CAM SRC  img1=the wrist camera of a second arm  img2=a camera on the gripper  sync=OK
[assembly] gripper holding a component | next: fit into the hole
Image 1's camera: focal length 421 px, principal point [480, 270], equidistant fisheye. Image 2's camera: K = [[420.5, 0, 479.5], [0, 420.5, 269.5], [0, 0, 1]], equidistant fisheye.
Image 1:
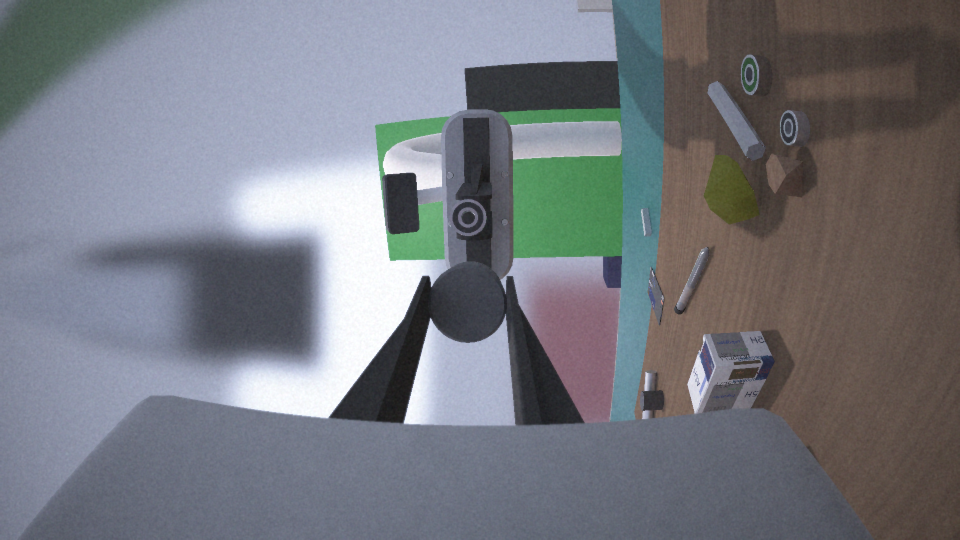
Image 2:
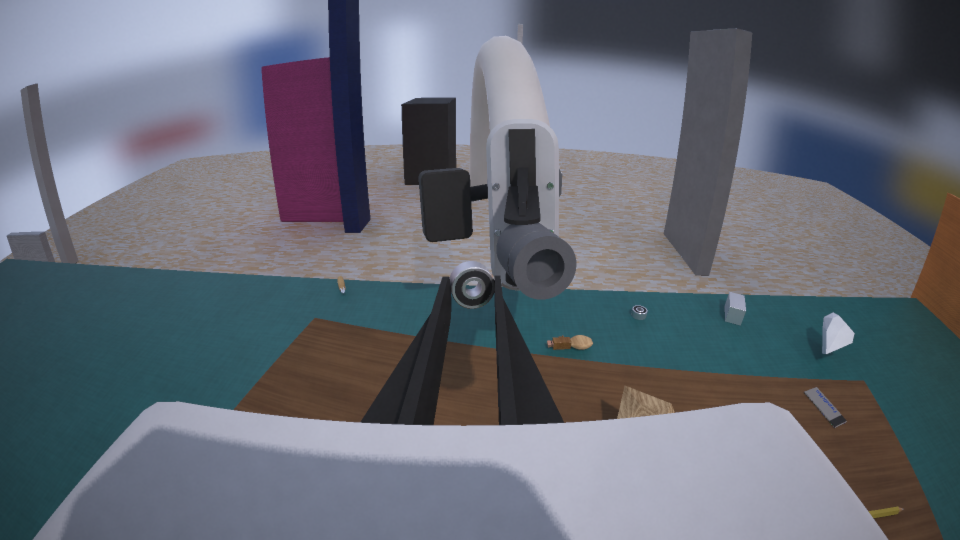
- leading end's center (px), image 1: [467, 217]
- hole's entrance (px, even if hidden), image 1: [470, 294]
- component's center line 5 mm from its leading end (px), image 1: [468, 218]
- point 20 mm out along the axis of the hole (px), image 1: [472, 289]
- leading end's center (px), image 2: [470, 281]
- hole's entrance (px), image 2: [545, 268]
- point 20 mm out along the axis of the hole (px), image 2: [562, 285]
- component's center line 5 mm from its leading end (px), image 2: [472, 286]
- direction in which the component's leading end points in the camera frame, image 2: [-0.19, -0.33, 0.93]
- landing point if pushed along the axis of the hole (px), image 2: [466, 273]
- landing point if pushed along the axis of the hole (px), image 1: [467, 216]
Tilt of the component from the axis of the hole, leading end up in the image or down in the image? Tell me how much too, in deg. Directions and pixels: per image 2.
0°
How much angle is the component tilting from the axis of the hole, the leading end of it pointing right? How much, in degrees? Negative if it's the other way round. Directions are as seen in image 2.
0
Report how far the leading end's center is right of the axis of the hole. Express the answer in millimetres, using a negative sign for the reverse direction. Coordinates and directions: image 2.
-34.3
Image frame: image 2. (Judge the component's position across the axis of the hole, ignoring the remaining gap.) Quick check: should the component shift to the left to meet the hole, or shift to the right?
It should shift to the right.
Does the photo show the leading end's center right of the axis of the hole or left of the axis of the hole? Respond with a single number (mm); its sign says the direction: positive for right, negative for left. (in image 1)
-1.5
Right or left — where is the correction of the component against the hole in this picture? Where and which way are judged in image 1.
Right
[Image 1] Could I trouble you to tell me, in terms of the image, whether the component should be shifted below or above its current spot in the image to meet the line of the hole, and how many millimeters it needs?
Below, 34.3 mm
